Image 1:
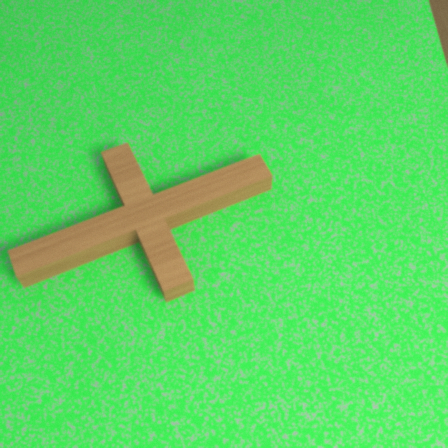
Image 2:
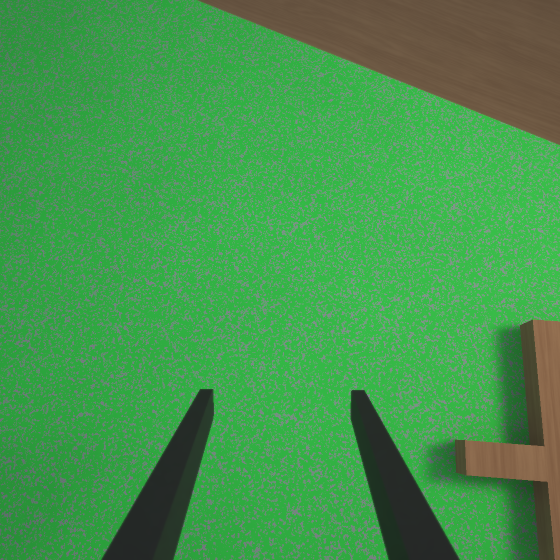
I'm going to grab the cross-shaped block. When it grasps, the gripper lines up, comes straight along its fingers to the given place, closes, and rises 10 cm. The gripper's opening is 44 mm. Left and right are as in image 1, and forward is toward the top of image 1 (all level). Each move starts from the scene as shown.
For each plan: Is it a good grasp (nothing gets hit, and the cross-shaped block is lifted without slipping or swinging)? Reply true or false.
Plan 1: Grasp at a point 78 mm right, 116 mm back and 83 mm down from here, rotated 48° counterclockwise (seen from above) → false
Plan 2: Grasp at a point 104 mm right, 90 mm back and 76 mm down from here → true
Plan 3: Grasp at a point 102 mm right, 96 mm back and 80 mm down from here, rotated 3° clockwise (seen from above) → true
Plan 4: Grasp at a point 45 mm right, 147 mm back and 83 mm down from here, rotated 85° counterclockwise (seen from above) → true
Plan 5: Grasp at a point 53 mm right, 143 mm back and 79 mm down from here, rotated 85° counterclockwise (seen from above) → true
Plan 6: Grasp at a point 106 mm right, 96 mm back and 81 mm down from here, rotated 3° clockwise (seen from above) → true
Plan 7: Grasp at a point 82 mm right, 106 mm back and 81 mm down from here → true
